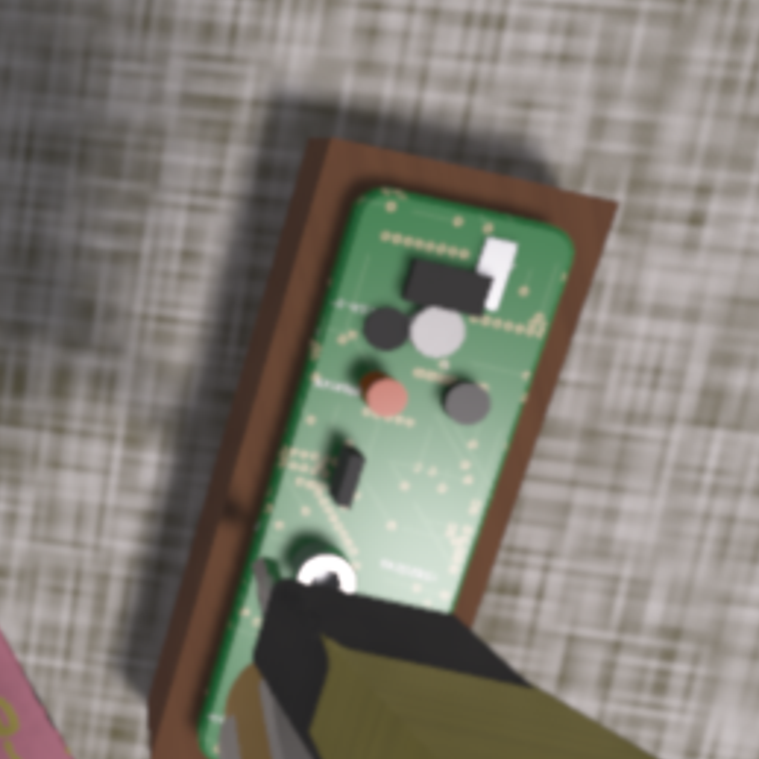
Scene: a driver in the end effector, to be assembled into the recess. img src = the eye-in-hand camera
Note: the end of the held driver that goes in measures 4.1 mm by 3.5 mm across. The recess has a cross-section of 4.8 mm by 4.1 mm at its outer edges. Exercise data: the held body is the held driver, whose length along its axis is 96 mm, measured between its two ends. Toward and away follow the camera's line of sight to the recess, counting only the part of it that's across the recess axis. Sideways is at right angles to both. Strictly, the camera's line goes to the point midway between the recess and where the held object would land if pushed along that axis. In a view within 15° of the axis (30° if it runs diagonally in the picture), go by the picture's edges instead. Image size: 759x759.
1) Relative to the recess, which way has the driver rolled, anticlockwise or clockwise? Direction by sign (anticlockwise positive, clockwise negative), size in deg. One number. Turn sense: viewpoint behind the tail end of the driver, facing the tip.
0.0
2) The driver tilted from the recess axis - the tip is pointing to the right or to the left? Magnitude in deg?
Right, 1.7°
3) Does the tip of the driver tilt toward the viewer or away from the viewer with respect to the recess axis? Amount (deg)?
Away, 2.7°
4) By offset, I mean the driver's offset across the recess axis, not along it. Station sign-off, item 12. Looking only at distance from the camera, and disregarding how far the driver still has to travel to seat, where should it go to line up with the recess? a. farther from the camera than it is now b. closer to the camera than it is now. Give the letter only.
a
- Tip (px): (266, 568)
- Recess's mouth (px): (326, 582)
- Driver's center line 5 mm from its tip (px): (269, 579)
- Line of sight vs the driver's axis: 17.4°
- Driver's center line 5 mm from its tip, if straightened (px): (270, 580)
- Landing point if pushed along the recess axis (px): (266, 567)
